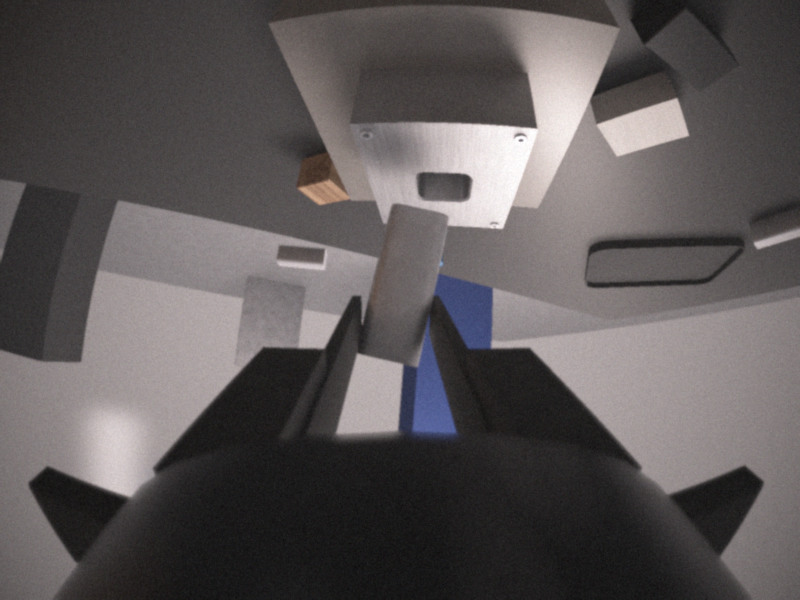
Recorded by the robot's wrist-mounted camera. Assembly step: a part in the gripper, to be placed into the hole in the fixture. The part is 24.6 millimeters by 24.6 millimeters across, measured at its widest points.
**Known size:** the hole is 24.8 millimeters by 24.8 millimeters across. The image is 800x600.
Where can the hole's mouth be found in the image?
(443, 188)
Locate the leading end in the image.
(419, 218)
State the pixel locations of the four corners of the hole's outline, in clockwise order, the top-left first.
(415, 173), (471, 175), (467, 201), (418, 199)
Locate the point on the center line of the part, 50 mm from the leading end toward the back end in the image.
(393, 332)
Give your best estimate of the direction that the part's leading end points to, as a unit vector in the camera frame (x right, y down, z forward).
[0.22, -0.97, 0.14]
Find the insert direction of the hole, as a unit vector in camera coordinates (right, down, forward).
[0.08, -0.97, 0.22]
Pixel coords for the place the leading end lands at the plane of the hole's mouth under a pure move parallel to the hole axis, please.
(421, 180)
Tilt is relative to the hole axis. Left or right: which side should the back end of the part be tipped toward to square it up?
Right
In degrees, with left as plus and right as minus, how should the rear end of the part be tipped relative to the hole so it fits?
-8°
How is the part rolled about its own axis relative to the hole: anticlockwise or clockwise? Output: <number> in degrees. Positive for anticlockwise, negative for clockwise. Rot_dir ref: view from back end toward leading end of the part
-7
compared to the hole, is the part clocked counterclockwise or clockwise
clockwise
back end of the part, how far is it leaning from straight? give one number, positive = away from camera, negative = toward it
+4°
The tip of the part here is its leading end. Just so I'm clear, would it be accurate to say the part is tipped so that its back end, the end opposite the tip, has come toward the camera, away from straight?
No
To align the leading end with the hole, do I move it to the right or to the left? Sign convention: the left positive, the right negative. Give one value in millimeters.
-10.1
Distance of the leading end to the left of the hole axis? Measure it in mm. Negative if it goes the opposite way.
10.1
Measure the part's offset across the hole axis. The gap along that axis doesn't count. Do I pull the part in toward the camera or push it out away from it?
Push it out away from the camera, 5.7 mm.
